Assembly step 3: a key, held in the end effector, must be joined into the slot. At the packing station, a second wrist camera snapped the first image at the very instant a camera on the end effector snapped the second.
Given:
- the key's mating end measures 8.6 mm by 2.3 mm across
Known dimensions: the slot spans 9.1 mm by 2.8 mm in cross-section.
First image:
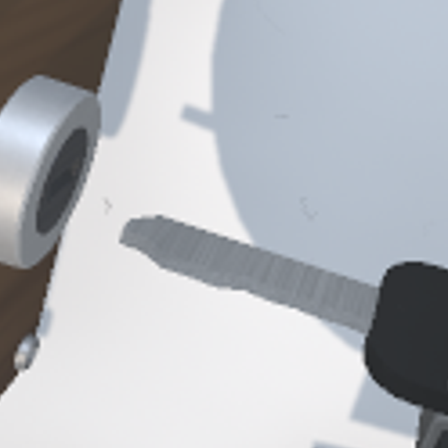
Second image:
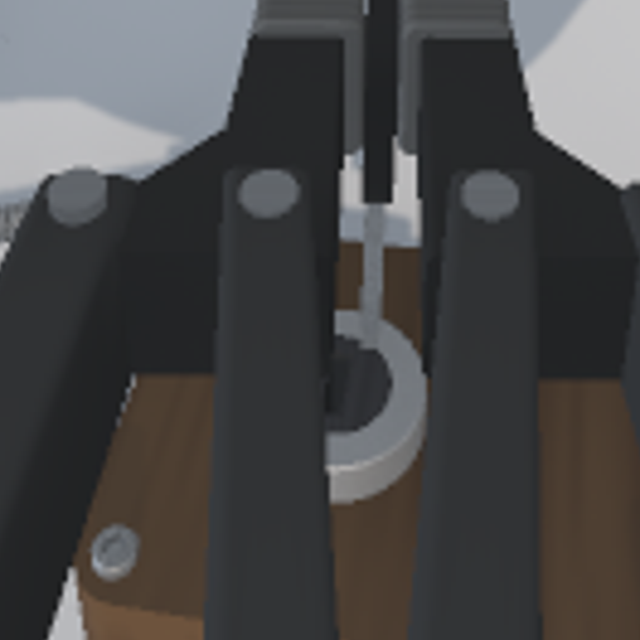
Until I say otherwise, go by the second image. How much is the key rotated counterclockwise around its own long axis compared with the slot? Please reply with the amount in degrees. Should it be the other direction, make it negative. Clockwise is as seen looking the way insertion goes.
8
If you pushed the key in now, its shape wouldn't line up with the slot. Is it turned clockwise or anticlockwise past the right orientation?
It's turned anticlockwise past it.
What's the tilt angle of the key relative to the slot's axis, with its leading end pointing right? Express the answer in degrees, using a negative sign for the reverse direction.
-1
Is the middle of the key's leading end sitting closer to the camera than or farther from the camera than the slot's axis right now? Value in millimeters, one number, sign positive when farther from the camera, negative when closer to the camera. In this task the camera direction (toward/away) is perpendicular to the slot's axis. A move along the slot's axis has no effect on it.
-1
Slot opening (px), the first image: x=62, y=180
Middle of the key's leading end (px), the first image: x=124, y=231
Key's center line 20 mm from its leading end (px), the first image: x=273, y=279
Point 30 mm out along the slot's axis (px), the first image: x=292, y=252
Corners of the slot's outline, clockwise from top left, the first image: x=50, y=182, x=78, y=159, x=73, y=178, x=45, y=202
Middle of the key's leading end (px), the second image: x=369, y=341
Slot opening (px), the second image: x=336, y=383
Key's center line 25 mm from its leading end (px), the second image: x=375, y=197
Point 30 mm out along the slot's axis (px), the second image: x=335, y=216
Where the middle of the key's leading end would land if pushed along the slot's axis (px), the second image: x=369, y=387
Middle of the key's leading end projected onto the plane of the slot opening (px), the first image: x=55, y=209
